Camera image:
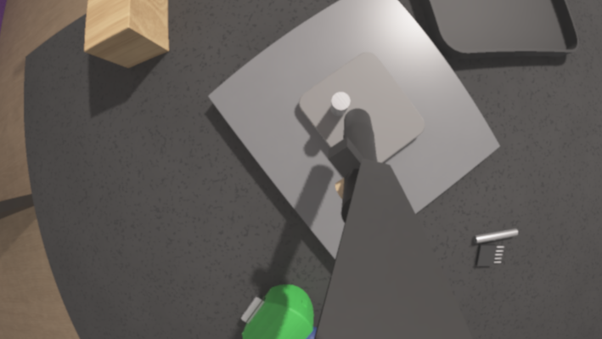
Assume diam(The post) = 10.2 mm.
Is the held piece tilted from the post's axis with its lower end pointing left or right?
right
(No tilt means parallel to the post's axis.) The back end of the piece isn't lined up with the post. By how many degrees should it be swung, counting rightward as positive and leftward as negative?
+4°
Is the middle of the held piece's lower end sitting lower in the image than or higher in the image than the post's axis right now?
lower
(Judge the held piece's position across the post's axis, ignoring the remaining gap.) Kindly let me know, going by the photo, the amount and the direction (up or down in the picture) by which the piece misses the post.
Down, 11 mm
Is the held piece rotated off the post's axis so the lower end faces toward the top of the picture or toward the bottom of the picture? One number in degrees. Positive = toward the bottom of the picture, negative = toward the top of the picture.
-27
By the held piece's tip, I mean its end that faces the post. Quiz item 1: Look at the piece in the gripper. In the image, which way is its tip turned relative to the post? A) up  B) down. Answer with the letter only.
A
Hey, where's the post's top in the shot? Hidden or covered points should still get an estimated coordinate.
(340, 100)
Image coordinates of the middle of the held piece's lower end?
(357, 120)
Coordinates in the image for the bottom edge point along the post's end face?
(340, 109)
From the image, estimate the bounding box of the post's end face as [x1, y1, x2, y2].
[331, 92, 350, 109]
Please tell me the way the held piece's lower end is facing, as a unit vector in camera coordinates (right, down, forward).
[0.01, -0.61, 0.79]
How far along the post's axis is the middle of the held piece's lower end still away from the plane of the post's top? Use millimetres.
Hard to tell from nearly end-on: probably 0 to 6 mm. A look from the side would help.
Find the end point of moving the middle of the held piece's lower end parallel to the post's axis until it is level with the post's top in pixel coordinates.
(356, 121)
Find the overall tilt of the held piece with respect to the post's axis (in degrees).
27
